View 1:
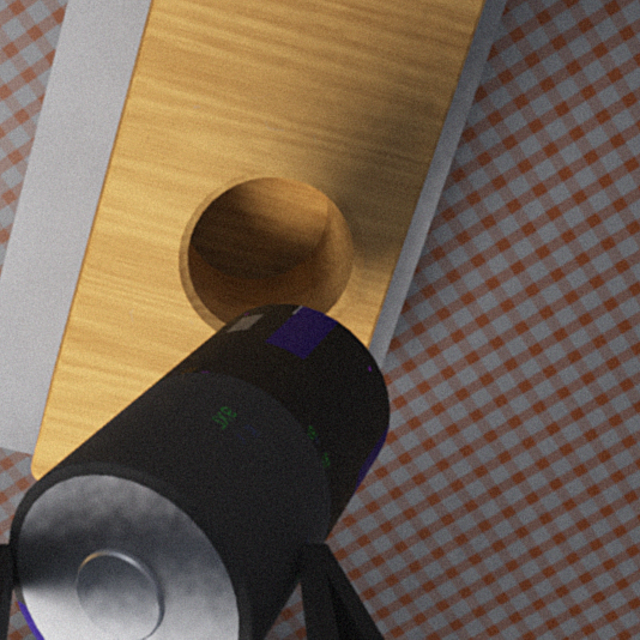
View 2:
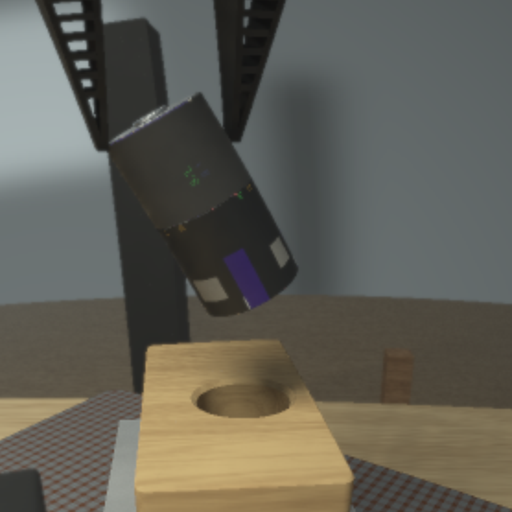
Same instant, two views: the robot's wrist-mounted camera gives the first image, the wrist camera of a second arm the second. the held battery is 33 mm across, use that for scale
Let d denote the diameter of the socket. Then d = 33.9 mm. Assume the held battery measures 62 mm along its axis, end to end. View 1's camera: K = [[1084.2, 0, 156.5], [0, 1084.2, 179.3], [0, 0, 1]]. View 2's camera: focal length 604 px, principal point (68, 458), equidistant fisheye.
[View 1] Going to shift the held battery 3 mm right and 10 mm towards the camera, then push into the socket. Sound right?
No. Swing the held battery's rear end 25 degrees right and 9 degrees away from the camera, pivoting on its leading end. Then make that move, and push it straight in.
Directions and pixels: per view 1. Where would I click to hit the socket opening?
(271, 260)
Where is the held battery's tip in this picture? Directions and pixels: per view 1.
(293, 396)
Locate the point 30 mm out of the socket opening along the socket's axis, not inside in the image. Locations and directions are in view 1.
(288, 313)
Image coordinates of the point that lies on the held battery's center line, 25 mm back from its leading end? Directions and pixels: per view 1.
(237, 461)
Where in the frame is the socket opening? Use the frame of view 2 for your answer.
(243, 396)
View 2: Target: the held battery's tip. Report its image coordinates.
(251, 288)
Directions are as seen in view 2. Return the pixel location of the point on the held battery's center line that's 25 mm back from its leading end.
(214, 220)
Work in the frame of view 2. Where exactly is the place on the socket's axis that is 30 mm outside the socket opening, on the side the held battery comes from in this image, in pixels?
(241, 314)
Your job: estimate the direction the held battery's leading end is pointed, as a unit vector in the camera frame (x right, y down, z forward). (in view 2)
[0.55, 0.72, 0.42]
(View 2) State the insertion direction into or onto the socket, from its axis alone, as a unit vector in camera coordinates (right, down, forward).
[0.13, 0.88, 0.46]
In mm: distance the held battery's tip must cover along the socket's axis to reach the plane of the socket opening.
41 mm
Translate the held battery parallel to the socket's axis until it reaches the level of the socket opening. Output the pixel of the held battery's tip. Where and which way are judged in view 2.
(254, 407)
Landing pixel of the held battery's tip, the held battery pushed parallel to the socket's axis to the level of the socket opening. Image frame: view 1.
(269, 309)
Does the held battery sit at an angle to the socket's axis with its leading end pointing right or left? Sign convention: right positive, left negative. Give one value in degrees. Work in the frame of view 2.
24
